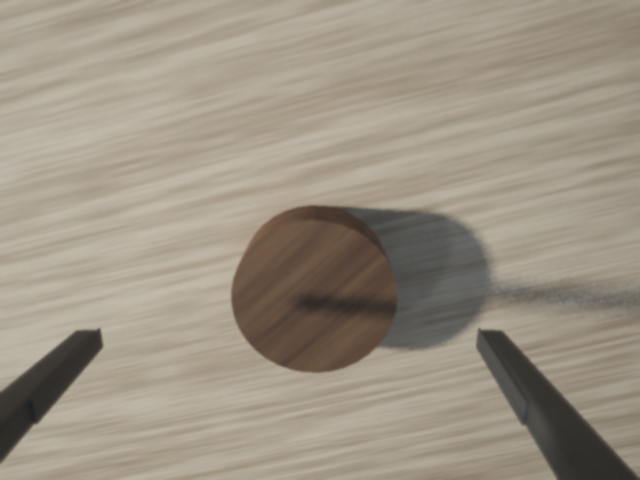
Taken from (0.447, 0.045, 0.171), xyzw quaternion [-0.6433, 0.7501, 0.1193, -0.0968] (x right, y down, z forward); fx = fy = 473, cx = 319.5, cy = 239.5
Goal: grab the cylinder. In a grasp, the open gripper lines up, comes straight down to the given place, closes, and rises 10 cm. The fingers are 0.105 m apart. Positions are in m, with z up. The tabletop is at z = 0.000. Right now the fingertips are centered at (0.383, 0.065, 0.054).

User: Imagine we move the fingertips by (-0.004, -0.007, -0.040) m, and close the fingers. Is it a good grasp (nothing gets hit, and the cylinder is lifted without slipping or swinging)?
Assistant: Yes.

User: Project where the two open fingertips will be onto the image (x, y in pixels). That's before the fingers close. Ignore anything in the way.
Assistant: (173, 288) and (462, 288)

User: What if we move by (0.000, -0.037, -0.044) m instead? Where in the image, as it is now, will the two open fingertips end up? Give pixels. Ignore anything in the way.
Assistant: (253, 264) and (541, 263)

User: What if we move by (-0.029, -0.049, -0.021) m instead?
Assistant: (294, 362) and (608, 362)

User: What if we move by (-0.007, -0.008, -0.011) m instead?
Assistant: (148, 335) and (492, 335)

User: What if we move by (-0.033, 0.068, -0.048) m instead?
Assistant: (17, 371) and (274, 371)

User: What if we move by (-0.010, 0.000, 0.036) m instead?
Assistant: (40, 460) and (531, 461)
